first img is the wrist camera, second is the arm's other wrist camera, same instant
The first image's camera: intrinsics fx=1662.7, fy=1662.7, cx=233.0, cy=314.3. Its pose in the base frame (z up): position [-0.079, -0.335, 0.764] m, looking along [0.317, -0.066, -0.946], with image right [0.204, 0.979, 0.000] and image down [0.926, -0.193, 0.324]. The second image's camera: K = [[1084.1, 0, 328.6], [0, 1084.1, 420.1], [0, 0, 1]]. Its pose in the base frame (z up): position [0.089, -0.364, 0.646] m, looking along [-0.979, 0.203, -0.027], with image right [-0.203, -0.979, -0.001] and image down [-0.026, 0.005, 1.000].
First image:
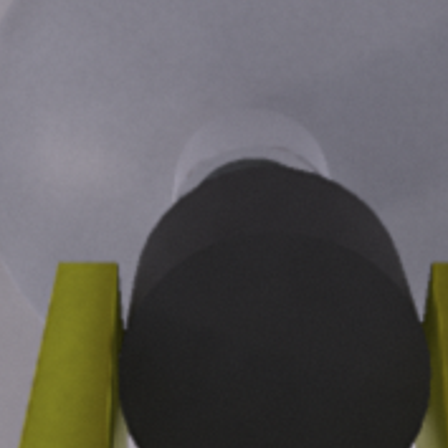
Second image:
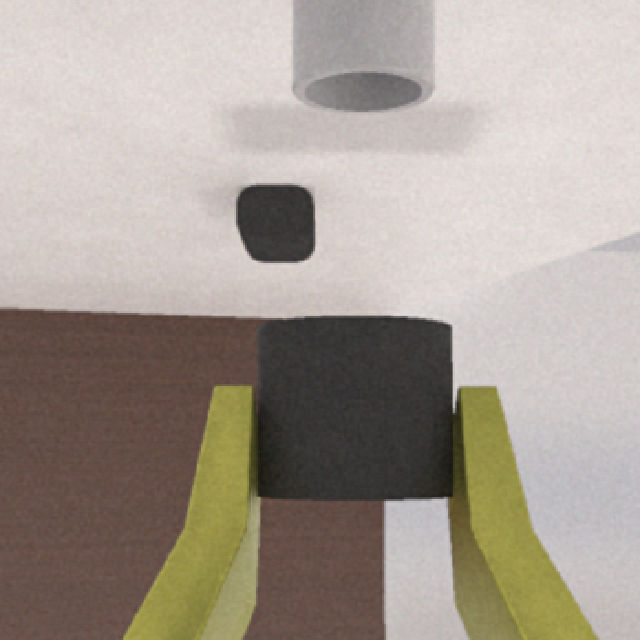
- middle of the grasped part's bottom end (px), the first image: (269, 297)
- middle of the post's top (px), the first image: (253, 225)
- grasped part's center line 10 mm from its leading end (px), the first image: (271, 337)
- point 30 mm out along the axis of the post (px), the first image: (257, 323)
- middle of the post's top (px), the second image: (363, 92)
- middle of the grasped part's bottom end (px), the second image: (354, 326)
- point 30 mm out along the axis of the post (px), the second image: (363, 349)
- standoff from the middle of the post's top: 2.72 cm
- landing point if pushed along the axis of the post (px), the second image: (354, 96)
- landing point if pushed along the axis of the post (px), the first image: (263, 211)
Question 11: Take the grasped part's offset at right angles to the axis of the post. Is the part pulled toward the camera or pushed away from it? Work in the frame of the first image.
pulled
